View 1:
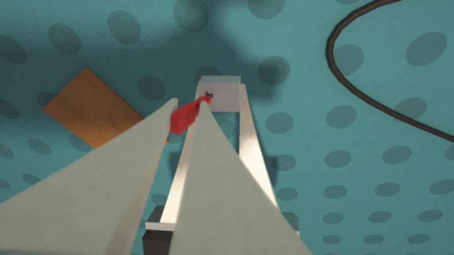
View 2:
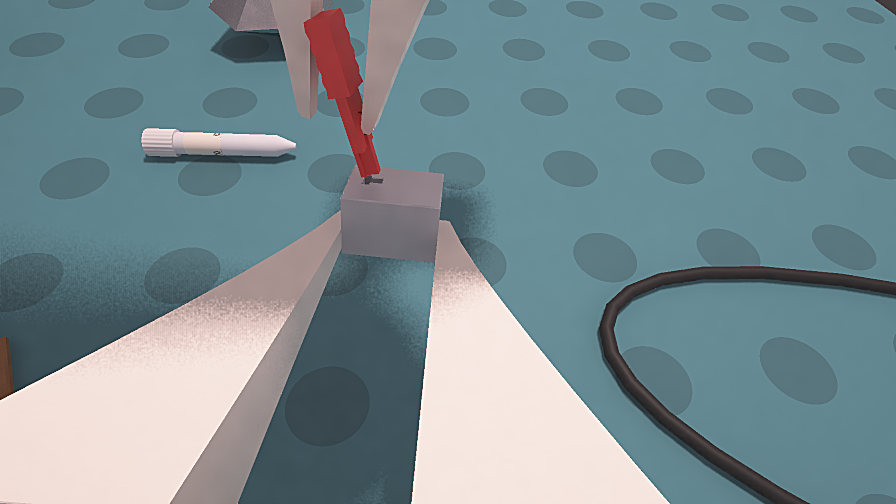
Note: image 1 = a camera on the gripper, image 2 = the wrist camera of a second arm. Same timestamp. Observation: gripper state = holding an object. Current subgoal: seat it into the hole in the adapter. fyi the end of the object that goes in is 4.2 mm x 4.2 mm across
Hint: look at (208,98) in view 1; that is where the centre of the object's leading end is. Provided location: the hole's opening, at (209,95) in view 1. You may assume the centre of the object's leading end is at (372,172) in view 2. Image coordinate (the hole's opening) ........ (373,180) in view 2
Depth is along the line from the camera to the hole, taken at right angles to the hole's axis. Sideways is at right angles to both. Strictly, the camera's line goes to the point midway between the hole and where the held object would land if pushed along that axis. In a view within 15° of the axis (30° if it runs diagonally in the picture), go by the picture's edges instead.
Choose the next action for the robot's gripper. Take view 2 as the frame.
Swing the object's tail end 16.4° to the right, pivoting on its tip. Turn it 7.6° anticlockwise, as seen from its tail end. Shift the object 1.1 mm away from the viewer. Then guide it straight in.
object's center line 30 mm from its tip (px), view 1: (181,120)
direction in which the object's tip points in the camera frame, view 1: [0.37, -0.42, 0.83]
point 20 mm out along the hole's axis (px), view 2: (374,100)
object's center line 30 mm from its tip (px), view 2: (332,45)
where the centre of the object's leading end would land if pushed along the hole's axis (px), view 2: (371,182)
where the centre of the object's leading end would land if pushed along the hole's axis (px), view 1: (209,97)
